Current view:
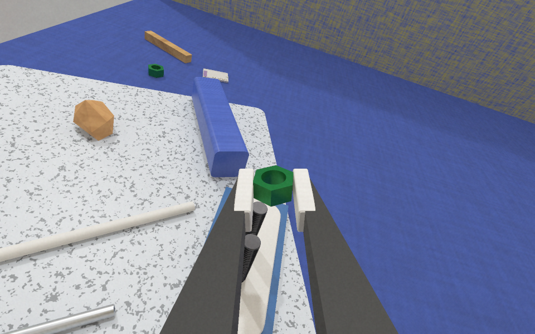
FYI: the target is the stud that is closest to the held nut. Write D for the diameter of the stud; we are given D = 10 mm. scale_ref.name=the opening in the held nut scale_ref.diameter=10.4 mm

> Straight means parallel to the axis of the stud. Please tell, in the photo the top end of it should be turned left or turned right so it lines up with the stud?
right

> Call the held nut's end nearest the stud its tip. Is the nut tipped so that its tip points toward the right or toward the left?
Its tip points toward the right.

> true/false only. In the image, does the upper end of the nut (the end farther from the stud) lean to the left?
true
